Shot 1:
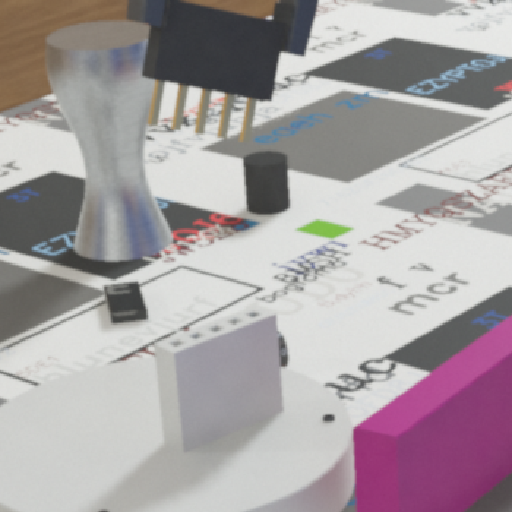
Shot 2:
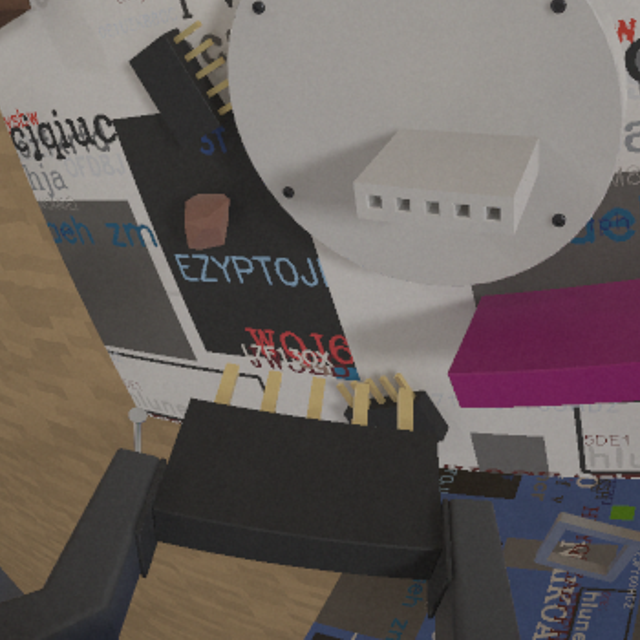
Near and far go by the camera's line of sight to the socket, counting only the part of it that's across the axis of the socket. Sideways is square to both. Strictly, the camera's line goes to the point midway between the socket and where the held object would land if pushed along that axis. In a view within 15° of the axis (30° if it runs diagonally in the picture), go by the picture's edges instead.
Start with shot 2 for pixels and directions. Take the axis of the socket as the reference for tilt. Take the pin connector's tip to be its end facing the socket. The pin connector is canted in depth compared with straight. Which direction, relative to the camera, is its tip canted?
Away from the camera
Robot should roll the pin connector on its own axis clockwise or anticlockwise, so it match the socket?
anticlockwise
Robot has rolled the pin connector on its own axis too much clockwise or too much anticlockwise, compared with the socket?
clockwise
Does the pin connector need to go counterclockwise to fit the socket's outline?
Yes
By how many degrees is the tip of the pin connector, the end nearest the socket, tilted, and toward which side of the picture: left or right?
17° to the left
